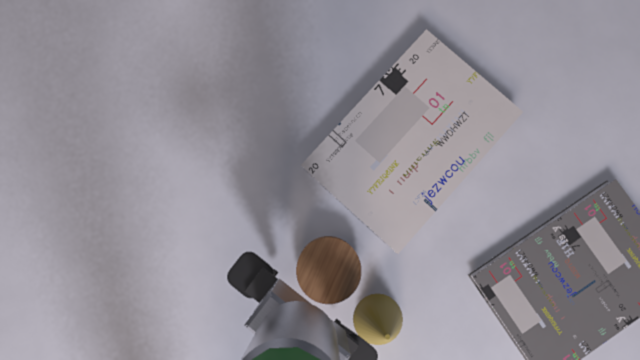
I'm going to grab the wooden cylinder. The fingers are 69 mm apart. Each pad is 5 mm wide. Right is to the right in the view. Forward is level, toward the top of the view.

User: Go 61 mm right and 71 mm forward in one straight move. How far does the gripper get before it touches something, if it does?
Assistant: About 84 mm
